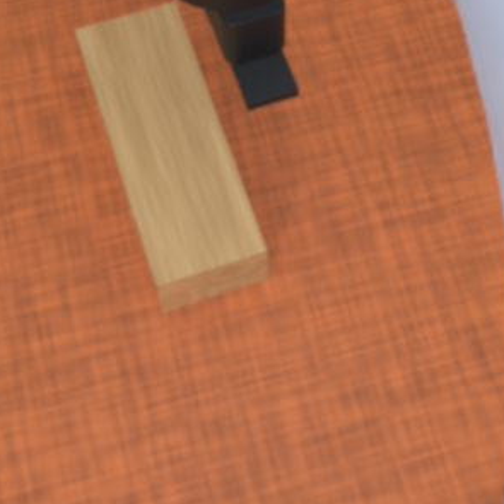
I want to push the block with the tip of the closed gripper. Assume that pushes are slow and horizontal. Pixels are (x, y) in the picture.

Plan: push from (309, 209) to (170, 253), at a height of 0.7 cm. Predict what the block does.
It slides, and turns clockwise by about 30° (seen from above).
